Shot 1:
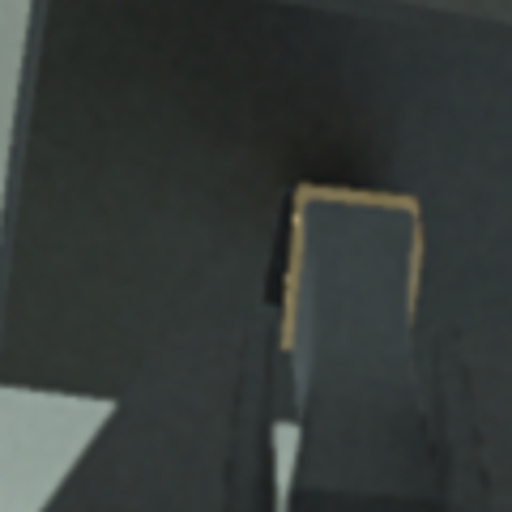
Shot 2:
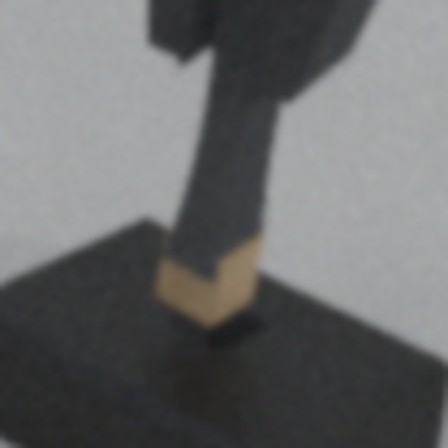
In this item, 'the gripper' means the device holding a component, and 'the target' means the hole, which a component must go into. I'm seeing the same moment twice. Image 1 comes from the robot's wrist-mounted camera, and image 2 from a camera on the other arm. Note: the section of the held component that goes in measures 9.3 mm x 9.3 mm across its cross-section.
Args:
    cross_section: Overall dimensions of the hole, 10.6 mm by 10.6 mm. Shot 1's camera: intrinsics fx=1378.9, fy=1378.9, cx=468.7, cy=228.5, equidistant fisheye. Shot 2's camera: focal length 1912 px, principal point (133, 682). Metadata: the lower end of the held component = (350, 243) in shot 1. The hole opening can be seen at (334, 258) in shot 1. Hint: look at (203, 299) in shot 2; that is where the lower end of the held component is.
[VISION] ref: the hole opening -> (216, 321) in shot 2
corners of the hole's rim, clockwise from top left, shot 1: (284, 191), (408, 210), (381, 322), (261, 306)
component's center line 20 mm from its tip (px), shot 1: (352, 357)
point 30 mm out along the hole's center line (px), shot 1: (388, 444)
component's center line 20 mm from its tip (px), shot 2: (230, 166)
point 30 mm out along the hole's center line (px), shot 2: (237, 112)
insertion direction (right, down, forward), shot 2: [-0.06, 0.76, 0.65]
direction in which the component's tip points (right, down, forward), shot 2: [-0.15, 0.70, 0.70]
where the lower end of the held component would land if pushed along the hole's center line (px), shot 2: (200, 330)
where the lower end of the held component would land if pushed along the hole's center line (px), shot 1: (343, 221)
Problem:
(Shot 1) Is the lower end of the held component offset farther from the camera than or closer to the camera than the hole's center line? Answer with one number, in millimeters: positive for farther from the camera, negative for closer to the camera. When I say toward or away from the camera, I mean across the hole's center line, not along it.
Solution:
-3
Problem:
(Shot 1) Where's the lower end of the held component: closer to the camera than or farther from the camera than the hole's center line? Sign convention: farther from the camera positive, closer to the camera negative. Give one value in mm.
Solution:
-3
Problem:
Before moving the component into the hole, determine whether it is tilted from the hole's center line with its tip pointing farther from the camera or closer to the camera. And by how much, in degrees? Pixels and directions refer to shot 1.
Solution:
2.8° farther
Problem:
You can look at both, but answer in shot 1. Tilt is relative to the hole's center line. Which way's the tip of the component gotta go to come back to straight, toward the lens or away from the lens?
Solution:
Toward
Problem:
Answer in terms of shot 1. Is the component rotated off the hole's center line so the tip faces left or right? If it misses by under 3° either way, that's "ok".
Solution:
right
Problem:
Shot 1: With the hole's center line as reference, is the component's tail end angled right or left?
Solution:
left
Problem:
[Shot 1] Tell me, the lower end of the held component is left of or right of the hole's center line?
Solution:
right
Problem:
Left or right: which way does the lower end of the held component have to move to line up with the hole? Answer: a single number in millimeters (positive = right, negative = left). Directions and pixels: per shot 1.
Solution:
-2
